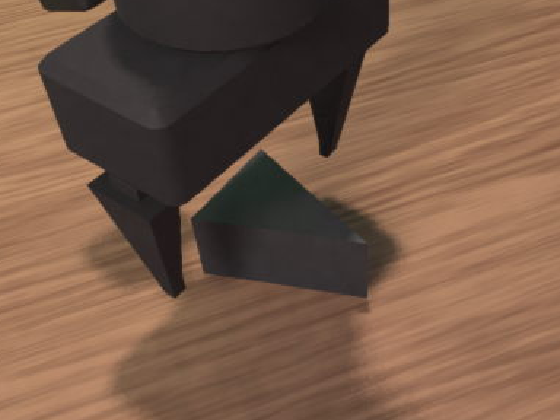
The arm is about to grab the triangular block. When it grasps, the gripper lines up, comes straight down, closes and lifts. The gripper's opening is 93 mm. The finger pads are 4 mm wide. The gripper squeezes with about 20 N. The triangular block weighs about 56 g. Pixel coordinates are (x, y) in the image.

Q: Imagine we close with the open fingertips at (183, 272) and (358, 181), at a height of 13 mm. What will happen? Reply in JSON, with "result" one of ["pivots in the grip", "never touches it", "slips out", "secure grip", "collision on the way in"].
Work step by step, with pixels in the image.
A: Way in: clear.
The fingers overlap it by 23 mm from their tips.
Width at the pads: 41 mm
Once gripped, the pads press on it about 20° from head-on.
Weight: about 56 g
Center of mass: (275, 230), 11 mm horizontally from the middle of where it's gripped
The pads can hold that.
Answer: {"result": "secure grip"}
